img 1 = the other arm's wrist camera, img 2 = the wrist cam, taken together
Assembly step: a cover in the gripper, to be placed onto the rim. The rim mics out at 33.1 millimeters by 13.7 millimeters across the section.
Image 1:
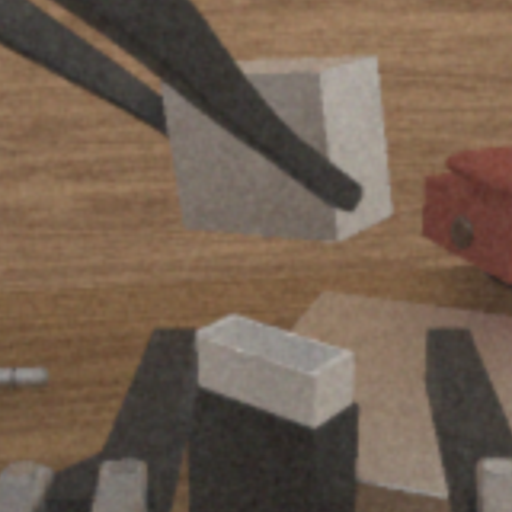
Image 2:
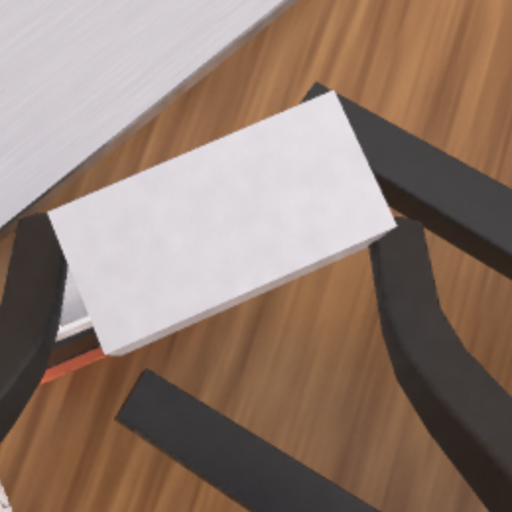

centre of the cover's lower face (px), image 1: (286, 223)
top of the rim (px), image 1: (271, 343)
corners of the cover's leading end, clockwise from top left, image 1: (184, 230), (241, 206), (392, 215), (338, 242)
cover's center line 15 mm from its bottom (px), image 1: (276, 146)
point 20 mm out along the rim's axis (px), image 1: (271, 254)
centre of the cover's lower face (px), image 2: (219, 242)
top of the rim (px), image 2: (130, 257)
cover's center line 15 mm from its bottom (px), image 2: (220, 231)
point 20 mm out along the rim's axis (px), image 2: (139, 236)
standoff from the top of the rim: 30.3 mm
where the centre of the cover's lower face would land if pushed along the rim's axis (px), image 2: (194, 274)
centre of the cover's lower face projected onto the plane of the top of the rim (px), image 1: (285, 365)

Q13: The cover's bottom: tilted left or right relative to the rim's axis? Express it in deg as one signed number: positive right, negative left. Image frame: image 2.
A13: 7

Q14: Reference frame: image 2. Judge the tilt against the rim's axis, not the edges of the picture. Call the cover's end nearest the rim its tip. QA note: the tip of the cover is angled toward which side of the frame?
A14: Right

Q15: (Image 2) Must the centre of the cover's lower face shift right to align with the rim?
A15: no

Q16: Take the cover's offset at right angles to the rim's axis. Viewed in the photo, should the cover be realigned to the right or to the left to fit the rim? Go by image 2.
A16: Left

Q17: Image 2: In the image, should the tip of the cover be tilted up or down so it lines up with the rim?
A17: down

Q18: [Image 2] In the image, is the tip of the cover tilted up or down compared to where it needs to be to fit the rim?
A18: up

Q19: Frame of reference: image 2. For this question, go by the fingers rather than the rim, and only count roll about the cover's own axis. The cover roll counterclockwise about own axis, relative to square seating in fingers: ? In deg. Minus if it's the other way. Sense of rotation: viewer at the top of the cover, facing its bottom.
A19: 24

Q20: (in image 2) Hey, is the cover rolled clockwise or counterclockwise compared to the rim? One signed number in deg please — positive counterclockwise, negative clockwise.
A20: 0

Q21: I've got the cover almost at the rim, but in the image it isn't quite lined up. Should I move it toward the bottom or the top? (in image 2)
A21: top

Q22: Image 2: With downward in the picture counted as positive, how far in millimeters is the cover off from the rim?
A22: +2.5 mm

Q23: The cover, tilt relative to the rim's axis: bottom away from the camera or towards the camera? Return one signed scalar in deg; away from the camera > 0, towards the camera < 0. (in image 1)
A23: -4

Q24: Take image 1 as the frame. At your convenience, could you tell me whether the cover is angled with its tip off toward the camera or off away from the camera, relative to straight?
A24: Toward
